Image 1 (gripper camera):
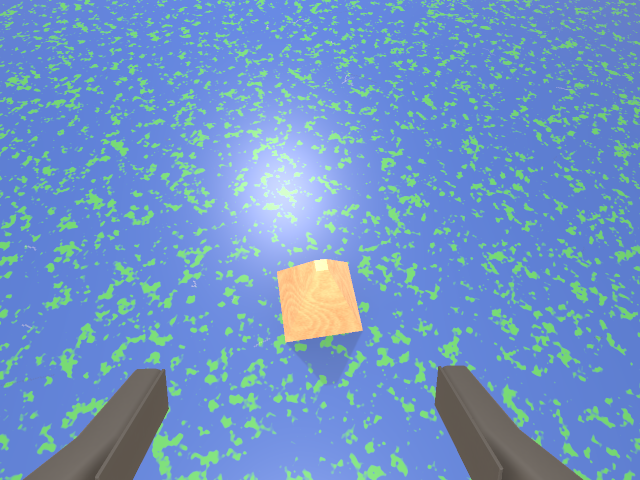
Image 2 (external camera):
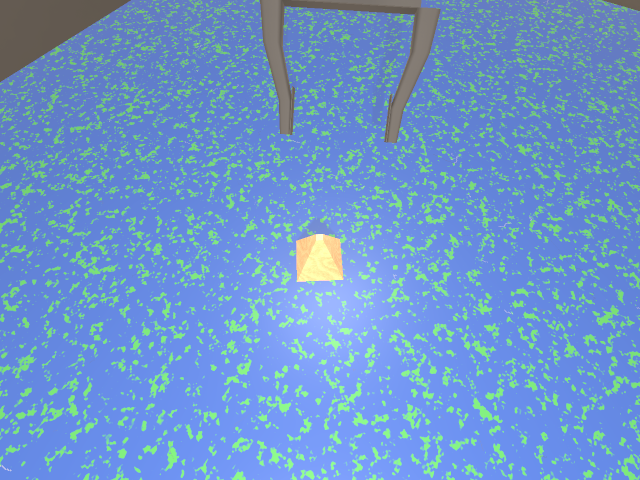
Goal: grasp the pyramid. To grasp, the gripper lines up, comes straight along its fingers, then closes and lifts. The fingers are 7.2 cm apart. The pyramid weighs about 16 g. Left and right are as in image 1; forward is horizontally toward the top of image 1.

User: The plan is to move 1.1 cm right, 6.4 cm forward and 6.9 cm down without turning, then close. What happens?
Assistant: It's held firmly, and lifts cleanly.

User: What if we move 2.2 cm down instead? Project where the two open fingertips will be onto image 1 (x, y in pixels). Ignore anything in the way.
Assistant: [188, 402] and [416, 399]

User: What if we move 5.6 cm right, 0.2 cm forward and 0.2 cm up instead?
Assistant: [377, 382] and [637, 379]
